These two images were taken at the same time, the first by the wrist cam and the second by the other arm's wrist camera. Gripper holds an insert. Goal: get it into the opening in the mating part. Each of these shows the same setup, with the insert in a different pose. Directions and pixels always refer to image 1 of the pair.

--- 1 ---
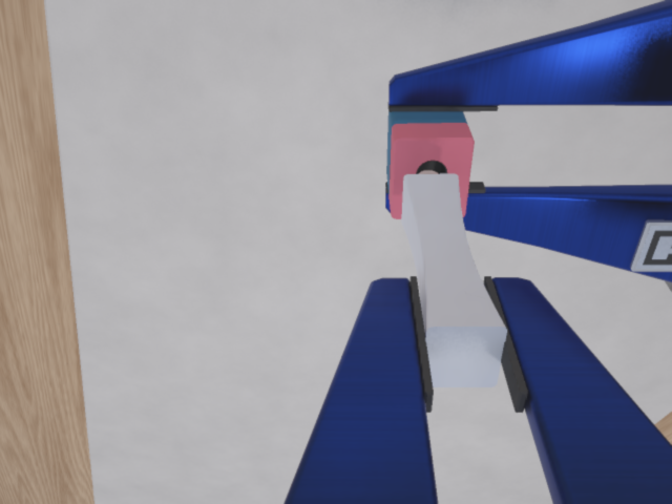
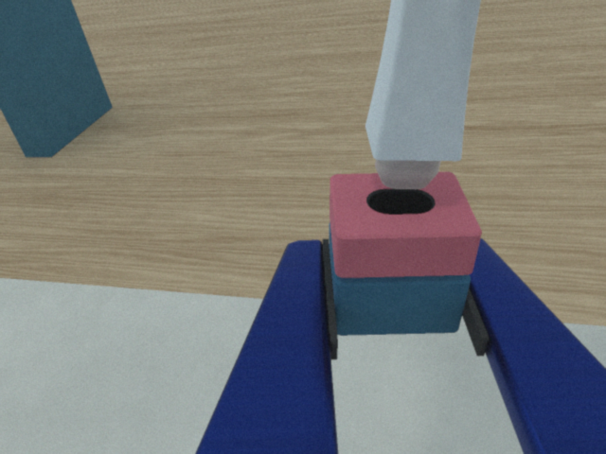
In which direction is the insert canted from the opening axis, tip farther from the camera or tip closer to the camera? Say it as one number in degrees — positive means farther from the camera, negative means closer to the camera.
2

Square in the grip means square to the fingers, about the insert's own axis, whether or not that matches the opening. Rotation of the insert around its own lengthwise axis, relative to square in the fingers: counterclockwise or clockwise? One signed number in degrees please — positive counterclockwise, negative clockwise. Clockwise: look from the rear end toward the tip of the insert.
0

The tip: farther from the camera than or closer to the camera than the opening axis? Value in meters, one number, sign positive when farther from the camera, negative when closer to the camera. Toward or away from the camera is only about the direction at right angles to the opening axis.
-0.001

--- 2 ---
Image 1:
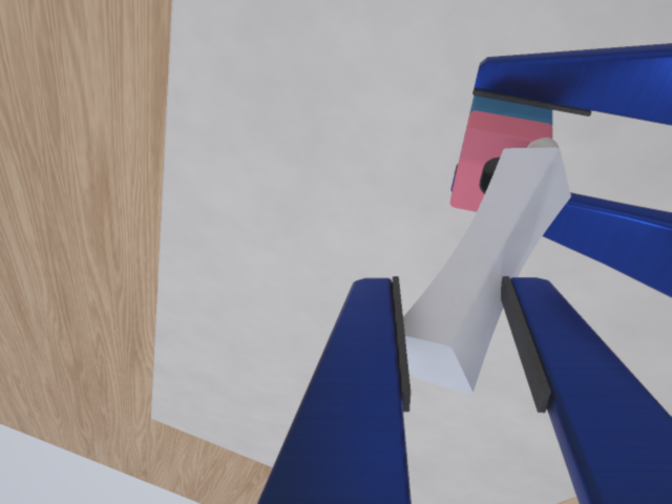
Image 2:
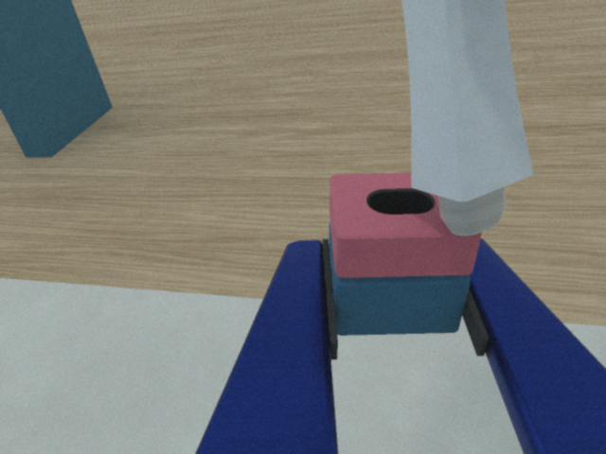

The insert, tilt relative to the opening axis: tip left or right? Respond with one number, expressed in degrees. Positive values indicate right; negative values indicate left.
18

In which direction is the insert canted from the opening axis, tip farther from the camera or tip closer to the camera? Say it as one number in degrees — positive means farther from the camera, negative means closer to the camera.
-8

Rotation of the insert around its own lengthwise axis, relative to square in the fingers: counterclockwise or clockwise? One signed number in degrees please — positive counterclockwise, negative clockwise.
26

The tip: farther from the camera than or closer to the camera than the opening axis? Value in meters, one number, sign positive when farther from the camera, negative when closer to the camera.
-0.008

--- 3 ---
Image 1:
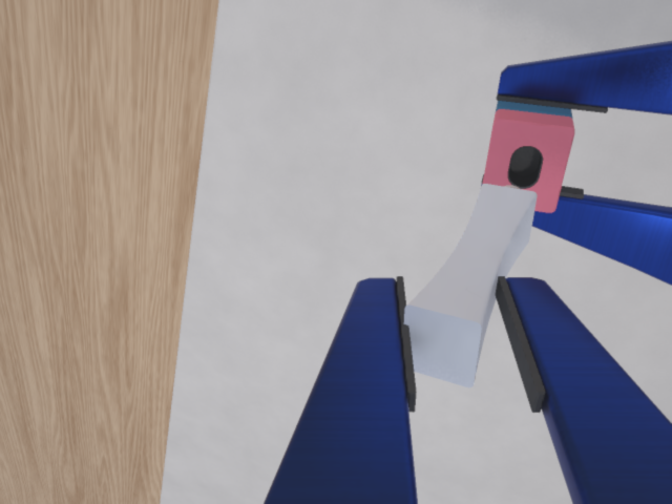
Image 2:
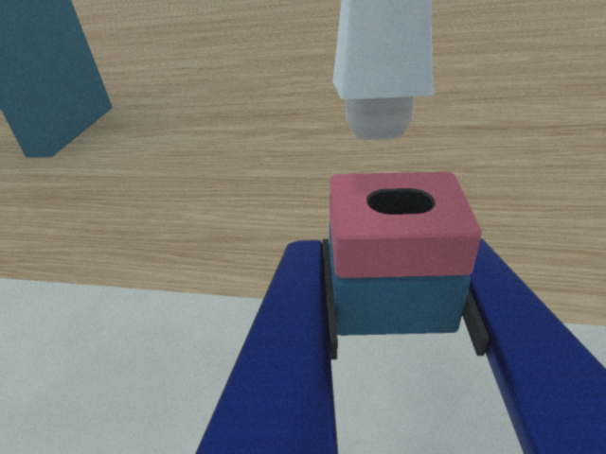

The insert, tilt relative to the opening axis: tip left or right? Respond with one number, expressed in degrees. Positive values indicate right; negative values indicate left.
9

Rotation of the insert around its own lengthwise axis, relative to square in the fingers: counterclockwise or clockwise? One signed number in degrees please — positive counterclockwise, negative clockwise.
-1

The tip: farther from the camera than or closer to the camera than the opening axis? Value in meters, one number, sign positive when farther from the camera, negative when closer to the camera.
0.004
